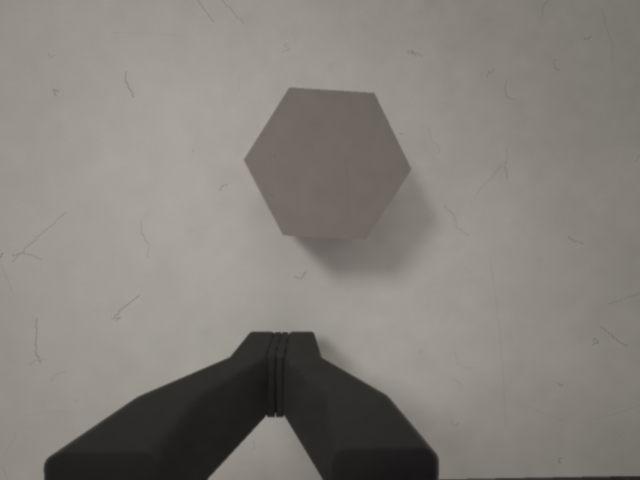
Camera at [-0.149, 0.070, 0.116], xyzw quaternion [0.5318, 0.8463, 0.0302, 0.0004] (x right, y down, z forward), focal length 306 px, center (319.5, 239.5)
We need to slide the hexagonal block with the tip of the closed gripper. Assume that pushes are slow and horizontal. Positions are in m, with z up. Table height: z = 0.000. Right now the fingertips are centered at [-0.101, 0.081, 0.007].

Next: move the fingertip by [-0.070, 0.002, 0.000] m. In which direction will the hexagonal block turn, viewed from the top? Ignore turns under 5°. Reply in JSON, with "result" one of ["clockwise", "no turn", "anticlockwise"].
{"result": "anticlockwise"}

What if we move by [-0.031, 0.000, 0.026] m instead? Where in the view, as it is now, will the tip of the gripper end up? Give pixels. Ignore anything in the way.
[321, 299]
